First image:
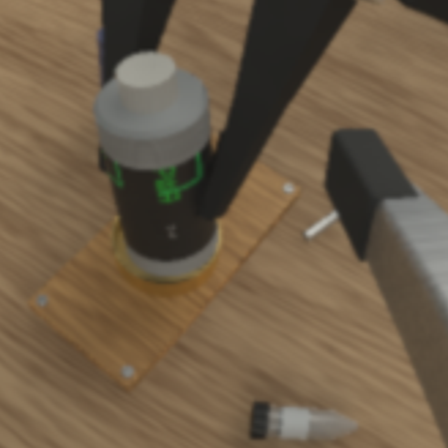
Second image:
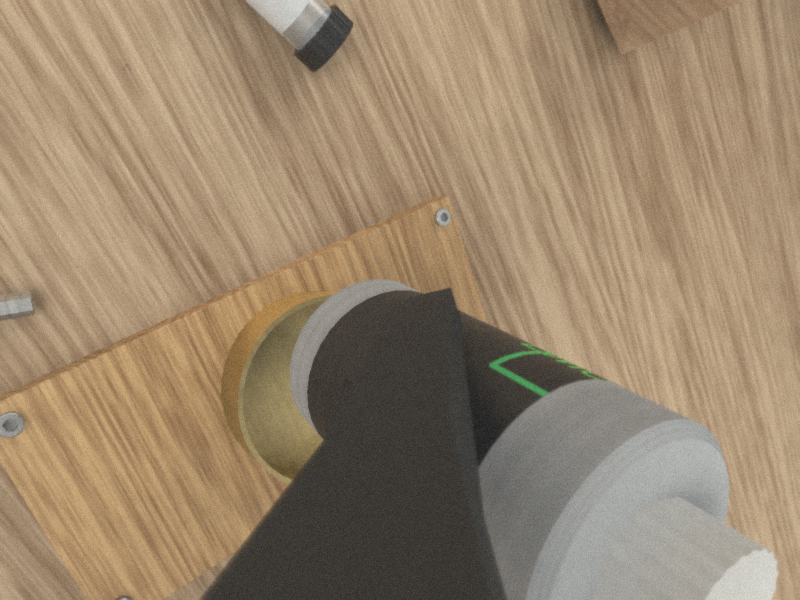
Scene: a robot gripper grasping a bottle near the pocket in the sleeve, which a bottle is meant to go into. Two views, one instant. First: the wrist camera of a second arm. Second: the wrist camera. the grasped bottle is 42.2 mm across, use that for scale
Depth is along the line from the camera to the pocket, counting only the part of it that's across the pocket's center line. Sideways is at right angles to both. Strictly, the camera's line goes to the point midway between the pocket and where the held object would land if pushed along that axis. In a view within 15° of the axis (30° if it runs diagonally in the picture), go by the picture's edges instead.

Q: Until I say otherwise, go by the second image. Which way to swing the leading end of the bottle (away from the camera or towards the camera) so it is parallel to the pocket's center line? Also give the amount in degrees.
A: Away, 5.1 deg
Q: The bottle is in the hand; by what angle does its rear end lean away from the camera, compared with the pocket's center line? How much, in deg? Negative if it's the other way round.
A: +5.1
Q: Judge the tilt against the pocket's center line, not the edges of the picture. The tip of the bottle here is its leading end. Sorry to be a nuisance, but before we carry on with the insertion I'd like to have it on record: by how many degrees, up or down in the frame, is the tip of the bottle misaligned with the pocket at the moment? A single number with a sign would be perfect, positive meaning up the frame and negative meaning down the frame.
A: +9.9°
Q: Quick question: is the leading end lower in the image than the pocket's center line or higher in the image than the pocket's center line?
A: Higher
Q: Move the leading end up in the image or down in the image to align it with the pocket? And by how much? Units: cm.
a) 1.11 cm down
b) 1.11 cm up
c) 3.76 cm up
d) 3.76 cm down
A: a
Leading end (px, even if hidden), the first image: [172, 241]
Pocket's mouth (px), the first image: [166, 234]
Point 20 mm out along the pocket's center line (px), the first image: [165, 212]
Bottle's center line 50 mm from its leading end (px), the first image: [160, 161]
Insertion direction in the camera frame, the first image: [0.02, 0.58, 0.81]
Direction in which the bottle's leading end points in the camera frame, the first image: [0.11, 0.71, 0.70]
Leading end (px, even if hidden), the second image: [365, 358]
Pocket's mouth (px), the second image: [334, 392]
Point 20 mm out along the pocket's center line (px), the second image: [370, 409]
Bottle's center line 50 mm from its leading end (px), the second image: [493, 452]
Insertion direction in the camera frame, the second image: [-0.53, -0.09, 0.85]
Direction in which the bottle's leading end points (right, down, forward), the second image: [-0.52, -0.28, 0.81]
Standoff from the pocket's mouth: 1.29 cm
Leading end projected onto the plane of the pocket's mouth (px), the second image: [342, 350]
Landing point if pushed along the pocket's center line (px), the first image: [172, 254]
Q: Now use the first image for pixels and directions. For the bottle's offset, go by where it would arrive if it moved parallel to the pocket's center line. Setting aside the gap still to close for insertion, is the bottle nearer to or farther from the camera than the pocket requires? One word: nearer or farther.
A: nearer
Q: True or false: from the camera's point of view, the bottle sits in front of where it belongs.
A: True
